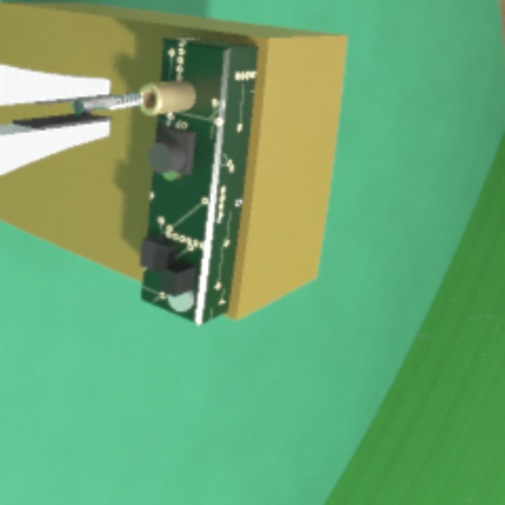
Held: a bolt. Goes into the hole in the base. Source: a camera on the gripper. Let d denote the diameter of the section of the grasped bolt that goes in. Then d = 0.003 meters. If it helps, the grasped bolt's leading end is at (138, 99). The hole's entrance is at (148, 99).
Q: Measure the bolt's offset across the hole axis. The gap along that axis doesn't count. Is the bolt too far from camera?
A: Yes

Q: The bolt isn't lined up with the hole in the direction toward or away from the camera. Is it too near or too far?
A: Too far
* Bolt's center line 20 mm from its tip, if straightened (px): (79, 105)
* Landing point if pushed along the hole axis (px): (142, 98)
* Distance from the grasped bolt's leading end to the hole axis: 1.8 mm
